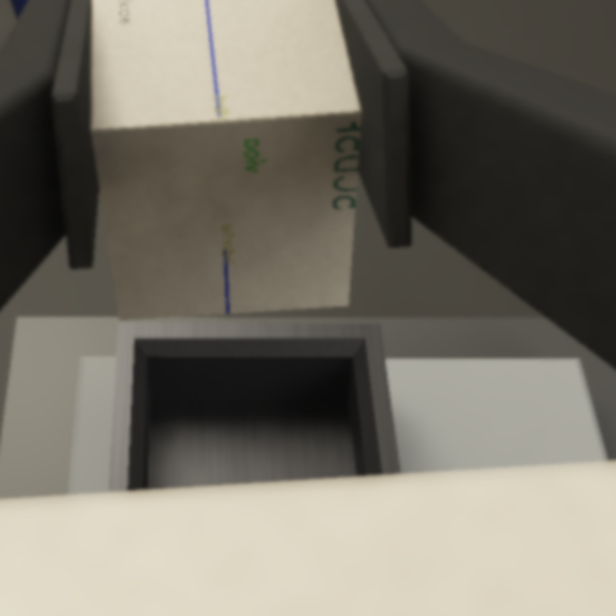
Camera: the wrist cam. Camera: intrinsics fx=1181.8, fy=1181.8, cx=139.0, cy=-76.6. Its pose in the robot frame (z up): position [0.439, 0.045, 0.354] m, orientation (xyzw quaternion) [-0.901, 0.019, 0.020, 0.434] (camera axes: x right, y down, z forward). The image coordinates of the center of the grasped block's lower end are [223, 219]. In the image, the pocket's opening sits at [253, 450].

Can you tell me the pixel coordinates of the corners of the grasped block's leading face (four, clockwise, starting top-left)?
[115, 144], [314, 131], [348, 306], [118, 321]
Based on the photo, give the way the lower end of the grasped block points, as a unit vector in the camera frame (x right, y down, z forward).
[0.07, 0.78, 0.63]
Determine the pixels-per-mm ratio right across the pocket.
7.0
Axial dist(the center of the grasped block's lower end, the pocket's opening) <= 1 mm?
No
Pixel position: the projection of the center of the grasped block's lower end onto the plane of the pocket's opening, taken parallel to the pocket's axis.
[226, 435]
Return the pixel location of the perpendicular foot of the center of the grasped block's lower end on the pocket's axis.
[256, 234]
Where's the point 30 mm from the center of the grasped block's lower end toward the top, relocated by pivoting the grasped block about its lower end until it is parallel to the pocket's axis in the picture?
[221, 36]
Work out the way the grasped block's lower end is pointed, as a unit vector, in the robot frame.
[0.02, 0.01, -1.00]
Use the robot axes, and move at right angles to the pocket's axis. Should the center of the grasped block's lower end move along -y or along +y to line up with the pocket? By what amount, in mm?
-y, 2.3 mm
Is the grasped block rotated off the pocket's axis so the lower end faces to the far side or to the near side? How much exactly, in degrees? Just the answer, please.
0°
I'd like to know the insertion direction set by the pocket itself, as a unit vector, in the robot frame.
[0.00, 0.00, -1.00]
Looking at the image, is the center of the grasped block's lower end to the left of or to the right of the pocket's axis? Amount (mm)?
Left, 3.9 mm
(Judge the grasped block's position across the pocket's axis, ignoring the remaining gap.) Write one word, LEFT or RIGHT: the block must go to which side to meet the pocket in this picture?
RIGHT
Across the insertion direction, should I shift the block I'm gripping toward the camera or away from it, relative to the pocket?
I should shift it toward the camera.
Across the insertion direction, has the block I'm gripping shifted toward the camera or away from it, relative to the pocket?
It has shifted away from the camera.
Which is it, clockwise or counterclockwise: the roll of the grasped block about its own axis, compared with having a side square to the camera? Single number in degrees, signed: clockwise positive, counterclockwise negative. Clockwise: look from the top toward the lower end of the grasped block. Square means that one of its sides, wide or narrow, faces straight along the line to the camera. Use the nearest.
-3
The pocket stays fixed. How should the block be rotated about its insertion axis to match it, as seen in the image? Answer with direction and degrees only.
clockwise 4 degrees
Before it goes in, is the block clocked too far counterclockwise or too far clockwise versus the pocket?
counterclockwise
